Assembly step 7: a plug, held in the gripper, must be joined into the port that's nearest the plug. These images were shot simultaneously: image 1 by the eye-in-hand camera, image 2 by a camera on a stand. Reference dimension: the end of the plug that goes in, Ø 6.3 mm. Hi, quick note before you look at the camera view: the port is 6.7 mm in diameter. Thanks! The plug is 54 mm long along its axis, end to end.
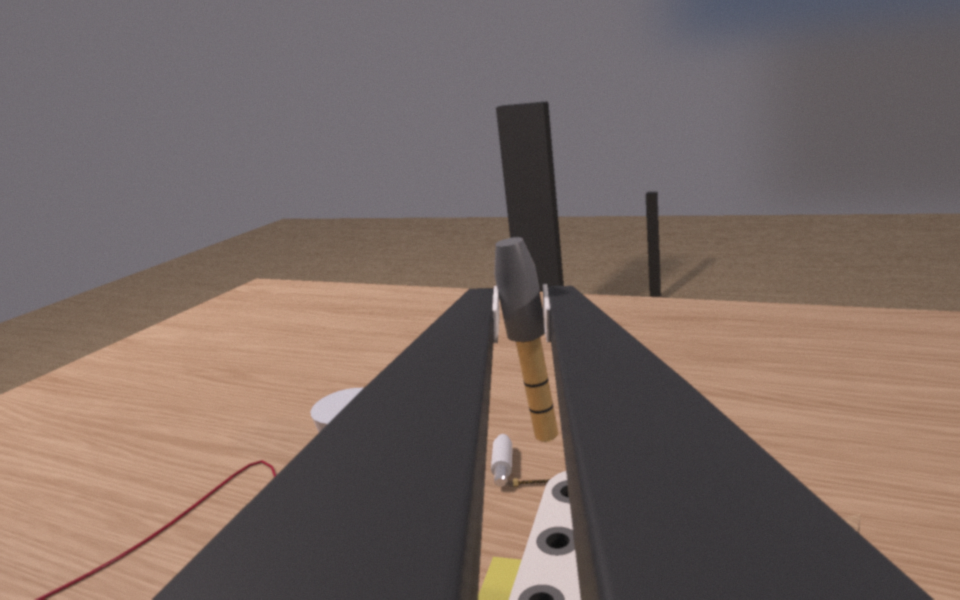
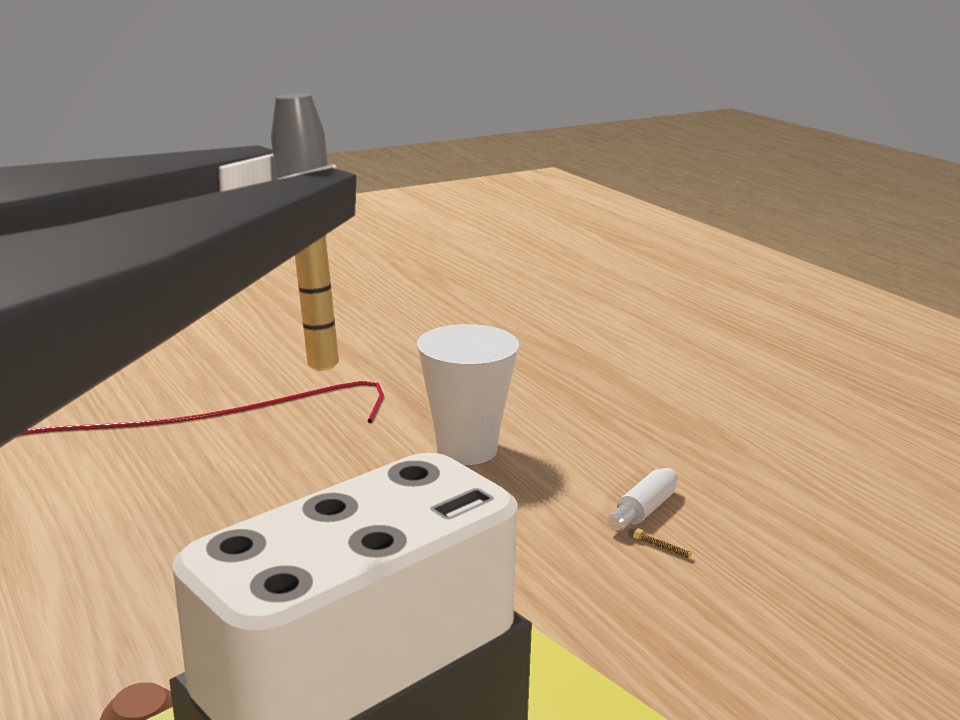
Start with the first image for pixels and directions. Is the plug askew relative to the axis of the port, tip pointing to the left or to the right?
right

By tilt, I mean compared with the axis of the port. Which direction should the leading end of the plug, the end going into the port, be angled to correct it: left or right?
left

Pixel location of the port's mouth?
[557, 540]

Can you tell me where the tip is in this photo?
[547, 437]

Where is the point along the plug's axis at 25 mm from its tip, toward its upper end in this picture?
[530, 351]

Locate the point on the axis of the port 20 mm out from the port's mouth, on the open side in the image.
[551, 479]

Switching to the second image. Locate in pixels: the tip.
[323, 366]

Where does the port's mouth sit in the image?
[330, 507]

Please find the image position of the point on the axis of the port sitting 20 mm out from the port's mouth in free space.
[326, 423]

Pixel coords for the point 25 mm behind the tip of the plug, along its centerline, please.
[310, 246]

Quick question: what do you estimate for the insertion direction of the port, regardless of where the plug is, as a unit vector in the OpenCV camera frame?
[-0.02, 0.92, 0.40]

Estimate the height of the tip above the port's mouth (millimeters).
33.0

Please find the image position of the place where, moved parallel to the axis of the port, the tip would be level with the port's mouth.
[330, 507]

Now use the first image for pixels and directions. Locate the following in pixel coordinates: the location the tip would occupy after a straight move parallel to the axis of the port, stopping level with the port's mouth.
[557, 540]
